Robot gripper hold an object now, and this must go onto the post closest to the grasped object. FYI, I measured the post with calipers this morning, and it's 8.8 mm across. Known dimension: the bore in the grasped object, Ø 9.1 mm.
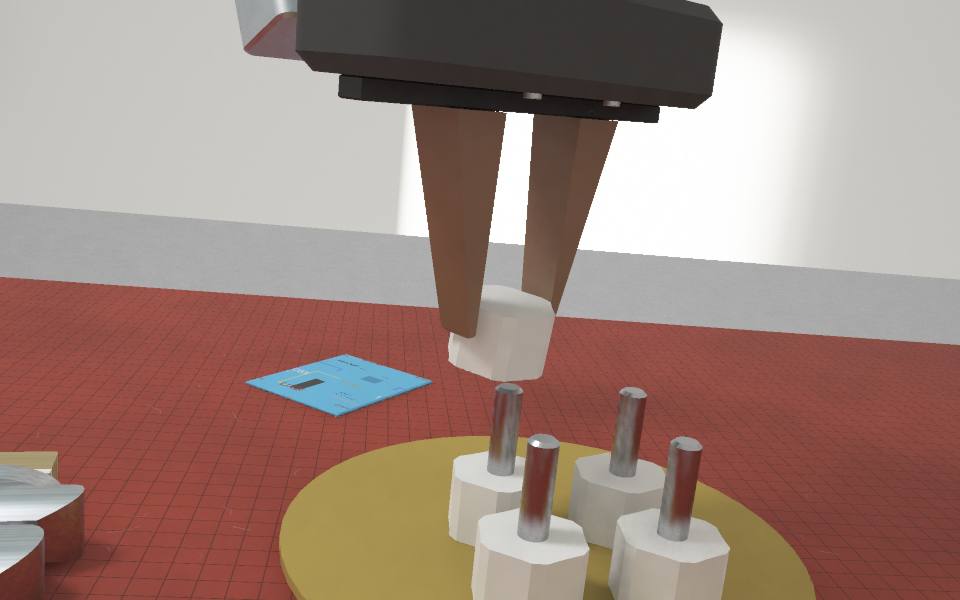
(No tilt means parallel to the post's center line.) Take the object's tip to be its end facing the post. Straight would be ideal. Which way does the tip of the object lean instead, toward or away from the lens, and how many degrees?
Away from the lens, 4°
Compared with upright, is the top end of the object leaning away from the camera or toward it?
toward
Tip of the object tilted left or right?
Left
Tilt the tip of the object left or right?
Right
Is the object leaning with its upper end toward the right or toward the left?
Its upper end is leaning toward the right.
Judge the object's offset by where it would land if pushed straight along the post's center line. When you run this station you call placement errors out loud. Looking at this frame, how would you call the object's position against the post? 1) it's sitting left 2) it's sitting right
1
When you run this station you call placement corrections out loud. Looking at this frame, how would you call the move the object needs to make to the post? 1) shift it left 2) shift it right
2
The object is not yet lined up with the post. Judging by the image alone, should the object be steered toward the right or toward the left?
Toward the right
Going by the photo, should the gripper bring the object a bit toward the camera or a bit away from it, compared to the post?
A bit toward the camera, 5.5 mm.
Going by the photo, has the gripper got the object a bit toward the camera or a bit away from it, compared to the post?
A bit away from the camera, 5.5 mm.
